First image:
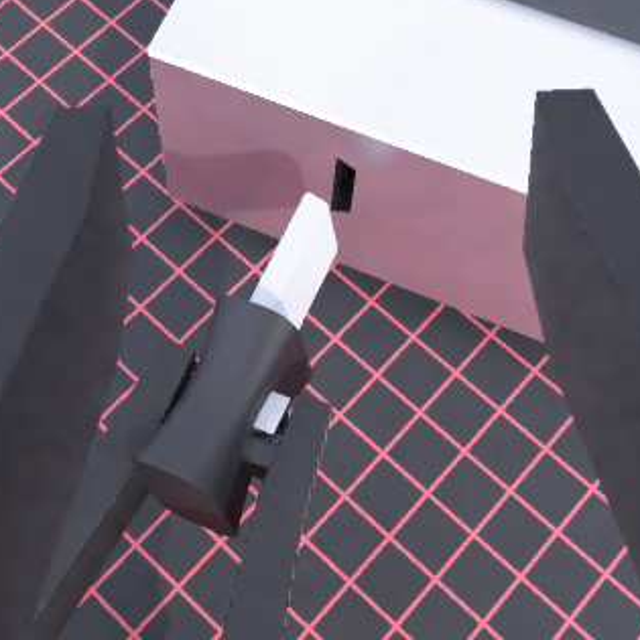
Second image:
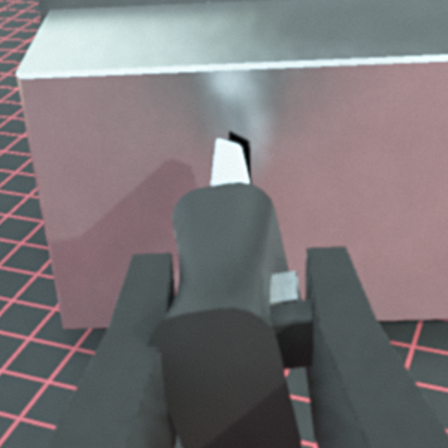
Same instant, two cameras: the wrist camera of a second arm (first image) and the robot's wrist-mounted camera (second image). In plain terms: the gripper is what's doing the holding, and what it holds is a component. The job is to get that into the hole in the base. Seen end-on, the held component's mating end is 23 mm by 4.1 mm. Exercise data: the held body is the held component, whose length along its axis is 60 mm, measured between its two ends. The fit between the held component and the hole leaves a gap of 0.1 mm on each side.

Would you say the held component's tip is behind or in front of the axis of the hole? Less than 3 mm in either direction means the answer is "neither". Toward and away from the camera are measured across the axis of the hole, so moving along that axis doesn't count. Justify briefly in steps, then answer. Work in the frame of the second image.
The second image: leading end at (240, 188), hole at (240, 183)
The first image: leading end at (323, 223), hole at (343, 188)
Let g be the gap along the axis, d the offset away from the second image's camera, and s the offset to the right in the second image
s ≈ -0.1 mm
In the second image it looks 1.1 mm out along the axis: 0.48 g + 0.88 d = 1.1
In the first image it looks 7.9 mm out along the axis: 0.9 g + 0.44 d - 0.05 s = 7.9
Solving: g = 11.1 mm, d = -4.8 mm
=> in front

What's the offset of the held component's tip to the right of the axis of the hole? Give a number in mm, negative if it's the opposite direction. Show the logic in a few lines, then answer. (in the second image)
Leading end at (240, 188), hole at (240, 183)
Gap along the axis ≈ 11.1 mm
Pushed straight in, it lands at (239, 162)
Its miss has a component of 0.4 px to the left
Scale that way ≈ 4.93 px/mm
Offset = 0.4 / 4.93 = 0.1 mm
=> -0.1

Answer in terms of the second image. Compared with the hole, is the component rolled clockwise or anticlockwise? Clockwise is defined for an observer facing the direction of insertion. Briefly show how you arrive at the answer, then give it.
Across its leading end, its midline runs from (230, 190) to (250, 186)
Matched to the hole, that would run from (230, 188) to (250, 188)
So it's rolled about 11° anticlockwise
=> anticlockwise

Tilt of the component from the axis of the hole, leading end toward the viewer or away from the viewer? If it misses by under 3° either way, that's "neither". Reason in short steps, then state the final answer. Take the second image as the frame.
If it were straight, the component would be seen about 29° from end-on
It's seen about 28° from end-on
Its rear end leans 29 - 28 = 1° toward the viewer, so its leading end points away from the viewer
=> neither

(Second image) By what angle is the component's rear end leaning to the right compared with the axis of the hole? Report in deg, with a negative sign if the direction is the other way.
-2
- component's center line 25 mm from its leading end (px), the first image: (269, 332)
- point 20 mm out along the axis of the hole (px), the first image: (305, 271)
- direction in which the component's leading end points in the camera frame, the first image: [0.43, -0.79, 0.44]
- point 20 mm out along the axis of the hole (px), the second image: (241, 234)
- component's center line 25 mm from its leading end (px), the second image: (236, 260)
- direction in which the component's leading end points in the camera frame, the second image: [0.07, -0.58, 0.82]
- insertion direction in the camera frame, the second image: [0.03, -0.58, 0.81]
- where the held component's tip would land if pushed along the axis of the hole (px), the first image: (344, 177)
